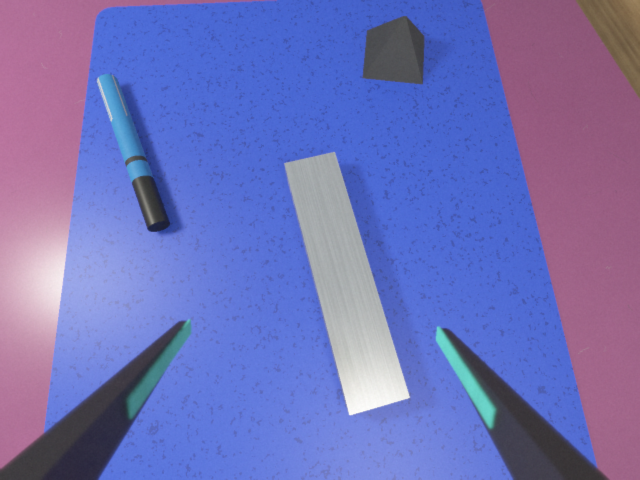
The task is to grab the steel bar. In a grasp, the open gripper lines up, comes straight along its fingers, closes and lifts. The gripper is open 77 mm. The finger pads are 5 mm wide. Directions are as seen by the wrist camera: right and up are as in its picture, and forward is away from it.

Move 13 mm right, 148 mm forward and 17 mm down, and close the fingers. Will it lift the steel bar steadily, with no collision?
No.

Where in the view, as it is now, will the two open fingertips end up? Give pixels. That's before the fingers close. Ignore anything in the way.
[280, 302] and [389, 305]
